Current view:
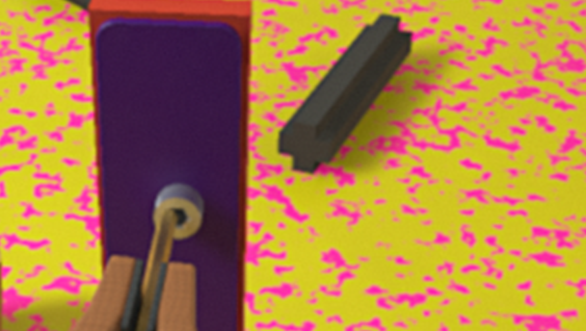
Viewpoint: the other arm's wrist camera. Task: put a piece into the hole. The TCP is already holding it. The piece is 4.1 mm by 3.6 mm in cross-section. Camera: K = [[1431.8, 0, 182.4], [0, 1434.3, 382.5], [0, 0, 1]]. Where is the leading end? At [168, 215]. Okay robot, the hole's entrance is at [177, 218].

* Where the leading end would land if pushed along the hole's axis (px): [168, 215]

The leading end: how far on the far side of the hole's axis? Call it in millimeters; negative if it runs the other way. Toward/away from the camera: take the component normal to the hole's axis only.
-0.2
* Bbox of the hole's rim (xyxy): [166, 209, 187, 226]

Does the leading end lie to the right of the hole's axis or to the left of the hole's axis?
Left

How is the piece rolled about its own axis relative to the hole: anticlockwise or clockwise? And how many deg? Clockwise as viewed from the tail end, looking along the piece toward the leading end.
Unclear from this view: somewhere between 20.0° clockwise and 11.0° anticlockwise. I'd look again from closer, or from another side.

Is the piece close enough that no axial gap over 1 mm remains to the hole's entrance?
Yes
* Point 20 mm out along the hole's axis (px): [166, 268]
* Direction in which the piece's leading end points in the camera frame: [0.11, -0.62, 0.78]
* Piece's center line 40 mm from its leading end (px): [144, 321]
